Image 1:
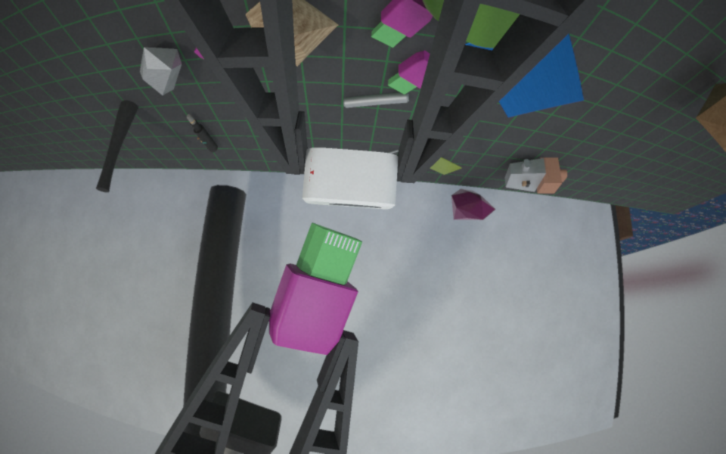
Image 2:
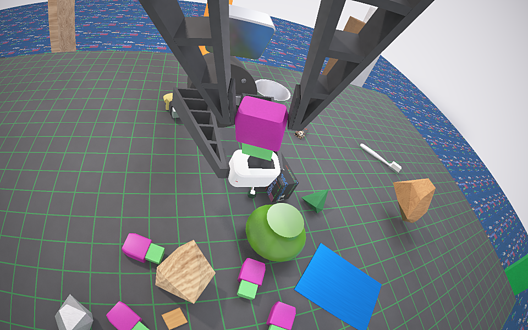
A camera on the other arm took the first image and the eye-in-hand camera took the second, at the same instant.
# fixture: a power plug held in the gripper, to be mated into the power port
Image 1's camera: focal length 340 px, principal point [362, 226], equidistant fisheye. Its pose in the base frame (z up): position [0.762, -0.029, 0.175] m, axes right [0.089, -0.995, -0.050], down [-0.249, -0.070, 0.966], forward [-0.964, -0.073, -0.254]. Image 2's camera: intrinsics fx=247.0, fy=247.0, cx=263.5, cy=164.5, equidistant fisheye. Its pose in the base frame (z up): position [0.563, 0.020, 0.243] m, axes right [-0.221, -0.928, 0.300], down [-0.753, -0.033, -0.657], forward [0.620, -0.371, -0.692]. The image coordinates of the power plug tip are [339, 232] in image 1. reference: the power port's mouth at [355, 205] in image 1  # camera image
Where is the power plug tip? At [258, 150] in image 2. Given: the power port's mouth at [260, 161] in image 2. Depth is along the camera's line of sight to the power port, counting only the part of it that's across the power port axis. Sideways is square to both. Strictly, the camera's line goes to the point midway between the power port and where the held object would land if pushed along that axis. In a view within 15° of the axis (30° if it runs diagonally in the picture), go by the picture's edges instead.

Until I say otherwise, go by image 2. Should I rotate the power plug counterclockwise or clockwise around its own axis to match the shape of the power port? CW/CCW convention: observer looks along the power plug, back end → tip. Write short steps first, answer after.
Across its tip, its midline runs from [244, 146] to [272, 154]
Matched to the power port, that would run from [243, 151] to [272, 149]
So it's rolled about 23° clockwise
Final answer: Counterclockwise

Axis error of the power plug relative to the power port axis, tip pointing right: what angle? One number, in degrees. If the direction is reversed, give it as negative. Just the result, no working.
12

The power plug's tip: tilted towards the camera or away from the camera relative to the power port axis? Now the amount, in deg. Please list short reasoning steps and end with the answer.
Tip at [258, 150]
30 mm back along its center line: [261, 121]
If it were straight, that would be at [279, 119]
The difference has a component of 9.3 px towards the camera
At about 1.53 px/mm, that's 9.3 / 1.53 = 6.1 mm
Its back end leans asin(6.1 / 30) = 12° that way, so its tip points away from the camera
Final answer: Away, 12°
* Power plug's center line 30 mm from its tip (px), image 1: [307, 318]
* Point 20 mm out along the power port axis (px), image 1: [351, 267]
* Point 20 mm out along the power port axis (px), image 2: [273, 144]
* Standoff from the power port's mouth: 9.1 mm
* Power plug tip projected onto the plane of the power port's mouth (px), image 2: [253, 157]
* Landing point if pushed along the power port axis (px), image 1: [341, 204]

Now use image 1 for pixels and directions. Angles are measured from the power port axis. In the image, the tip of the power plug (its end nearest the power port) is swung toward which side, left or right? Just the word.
right

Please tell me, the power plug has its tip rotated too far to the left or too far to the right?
Too far to the right.
